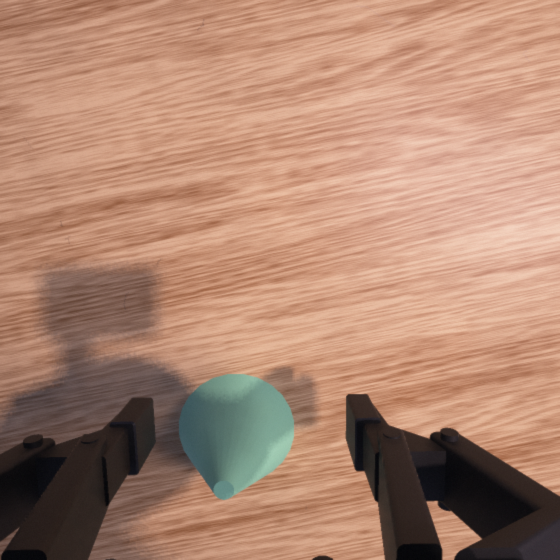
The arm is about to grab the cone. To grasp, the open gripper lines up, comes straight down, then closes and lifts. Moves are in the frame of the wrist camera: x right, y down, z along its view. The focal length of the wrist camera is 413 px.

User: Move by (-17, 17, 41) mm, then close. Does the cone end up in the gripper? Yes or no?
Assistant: No
